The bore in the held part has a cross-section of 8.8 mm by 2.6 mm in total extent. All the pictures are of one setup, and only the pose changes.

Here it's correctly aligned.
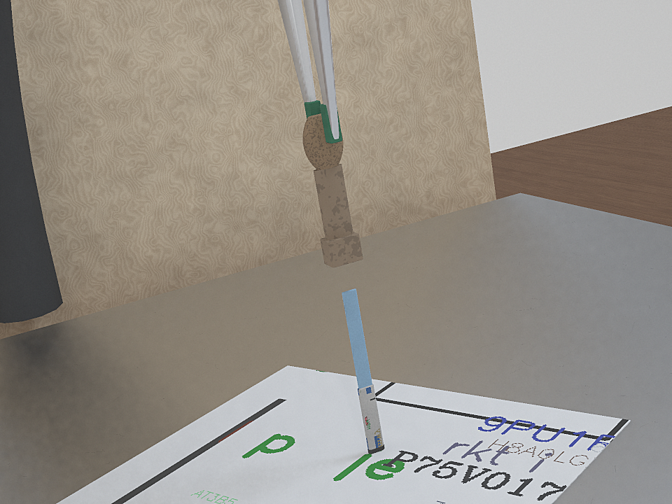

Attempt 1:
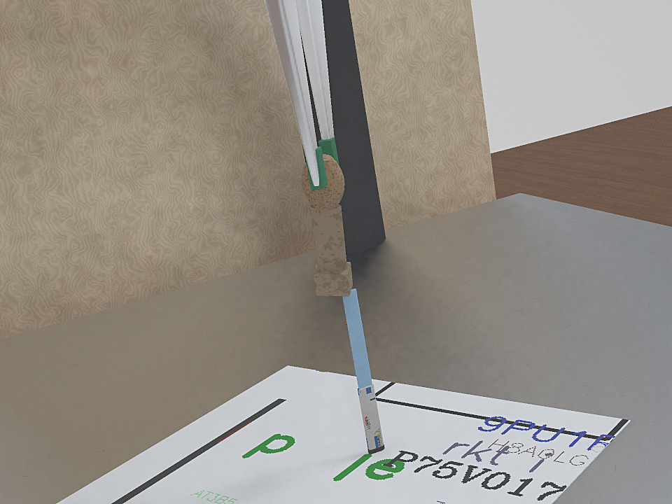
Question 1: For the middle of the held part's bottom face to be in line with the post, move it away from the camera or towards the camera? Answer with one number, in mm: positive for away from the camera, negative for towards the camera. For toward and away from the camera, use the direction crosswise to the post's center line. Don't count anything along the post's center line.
2
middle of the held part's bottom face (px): (334, 289)
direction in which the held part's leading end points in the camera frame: [0.09, 0.84, 0.54]

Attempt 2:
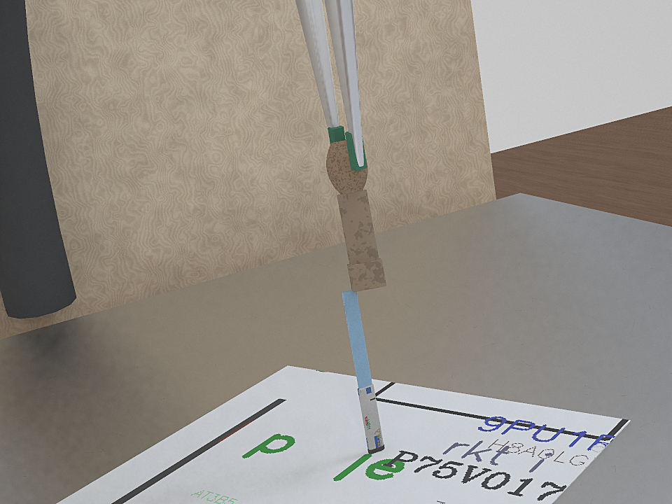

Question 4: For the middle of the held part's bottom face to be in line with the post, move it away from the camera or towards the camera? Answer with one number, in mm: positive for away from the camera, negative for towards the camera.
4
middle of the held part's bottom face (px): (369, 287)
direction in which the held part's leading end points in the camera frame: [0.18, 0.98, 0.09]

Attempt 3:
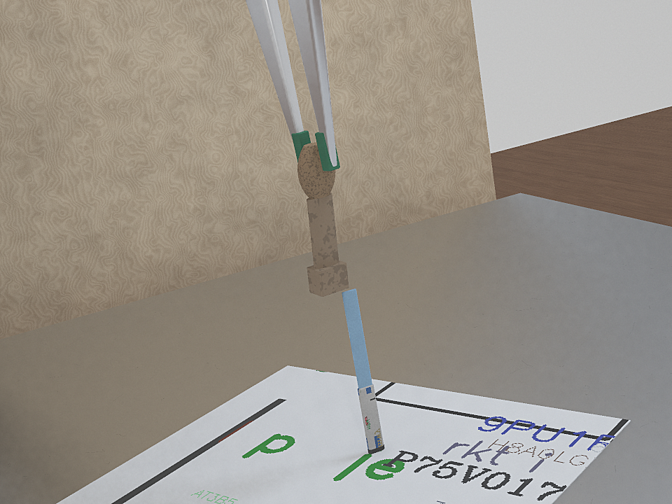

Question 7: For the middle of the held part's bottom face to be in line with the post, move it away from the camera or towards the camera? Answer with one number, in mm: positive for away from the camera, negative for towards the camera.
4
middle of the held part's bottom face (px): (329, 290)
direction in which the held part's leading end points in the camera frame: [0.10, 0.95, 0.29]

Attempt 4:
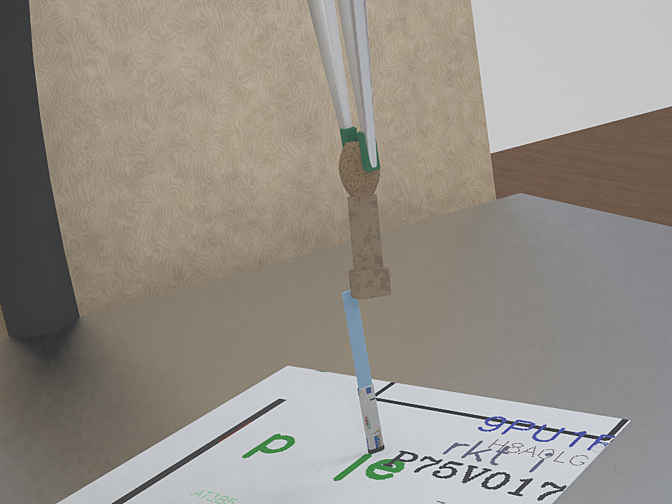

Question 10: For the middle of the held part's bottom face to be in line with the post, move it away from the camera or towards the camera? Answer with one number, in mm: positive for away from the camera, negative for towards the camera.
26
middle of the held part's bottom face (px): (371, 296)
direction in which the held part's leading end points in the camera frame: [0.09, 0.99, 0.10]

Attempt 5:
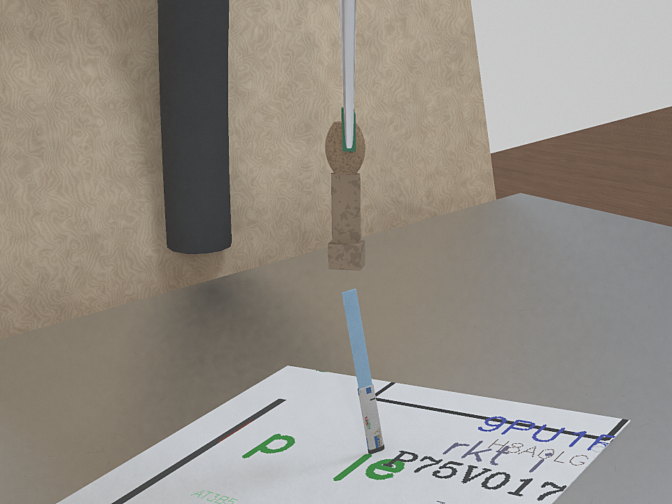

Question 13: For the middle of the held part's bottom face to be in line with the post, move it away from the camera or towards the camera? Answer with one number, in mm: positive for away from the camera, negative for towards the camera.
-11
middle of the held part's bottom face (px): (346, 267)
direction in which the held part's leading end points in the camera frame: [0.02, 0.97, 0.25]

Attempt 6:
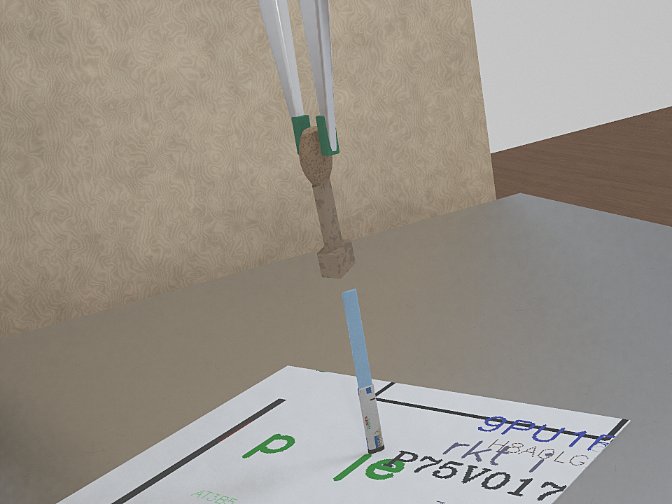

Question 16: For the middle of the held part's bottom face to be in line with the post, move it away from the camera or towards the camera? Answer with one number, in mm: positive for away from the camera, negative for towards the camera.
2
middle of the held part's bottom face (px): (338, 270)
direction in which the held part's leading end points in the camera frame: [0.18, 0.89, 0.42]
